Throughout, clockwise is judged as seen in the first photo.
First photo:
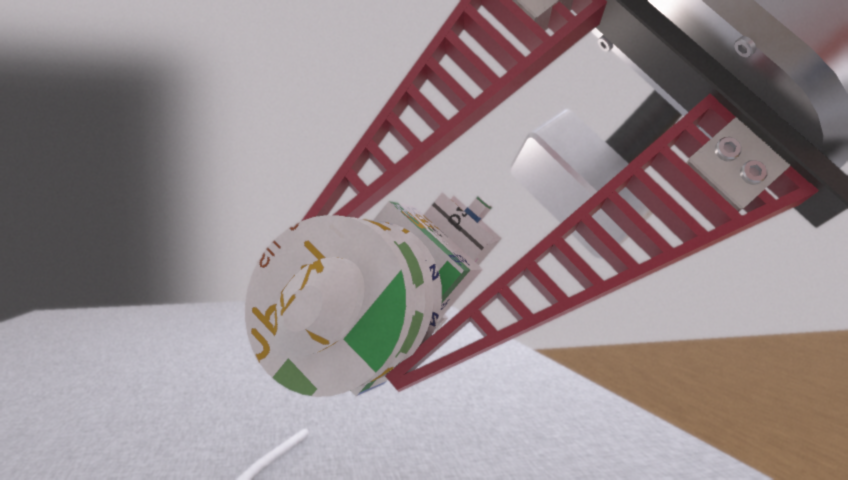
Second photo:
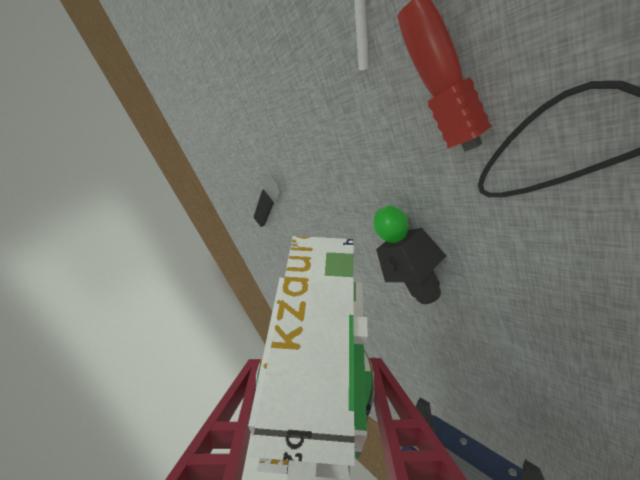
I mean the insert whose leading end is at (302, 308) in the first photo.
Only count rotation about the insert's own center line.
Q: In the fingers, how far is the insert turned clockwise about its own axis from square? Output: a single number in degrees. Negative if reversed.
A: -5
